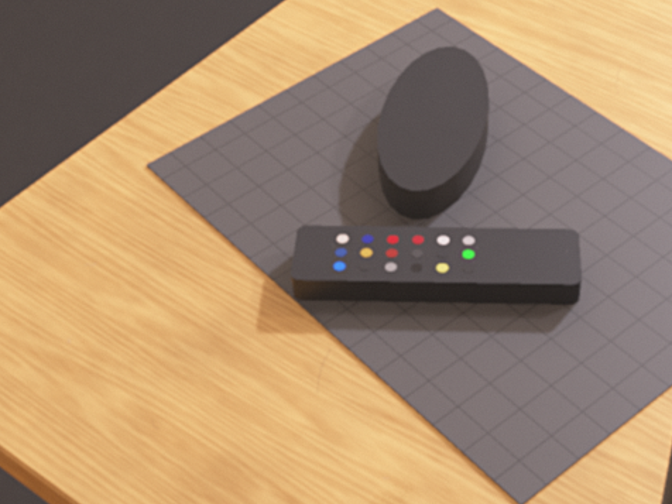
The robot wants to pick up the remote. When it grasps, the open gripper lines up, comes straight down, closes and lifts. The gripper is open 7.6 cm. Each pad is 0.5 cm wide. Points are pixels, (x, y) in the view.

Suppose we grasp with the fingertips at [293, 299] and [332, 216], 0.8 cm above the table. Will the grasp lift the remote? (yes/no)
yes
